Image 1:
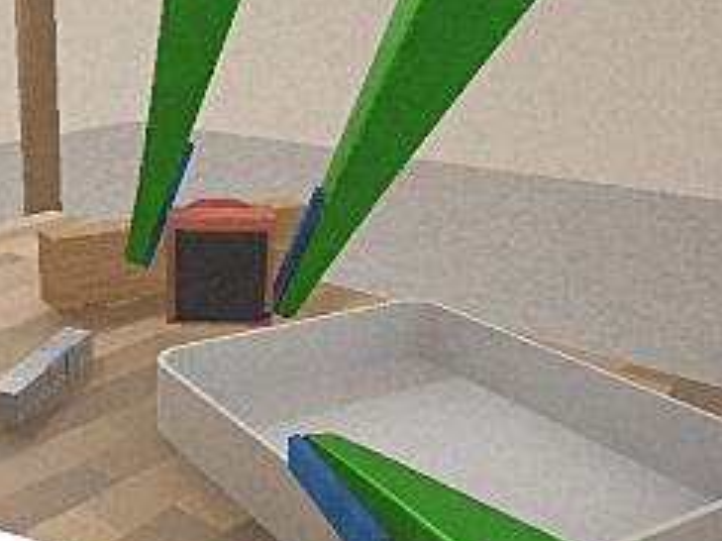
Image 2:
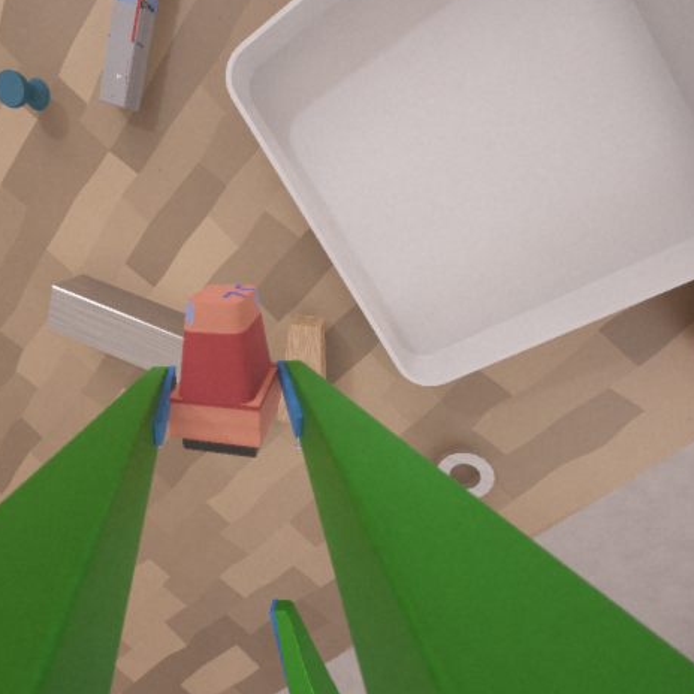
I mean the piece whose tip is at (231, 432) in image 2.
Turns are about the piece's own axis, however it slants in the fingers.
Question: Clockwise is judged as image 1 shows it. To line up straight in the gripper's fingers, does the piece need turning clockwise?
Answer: yes
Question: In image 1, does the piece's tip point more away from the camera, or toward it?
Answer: toward
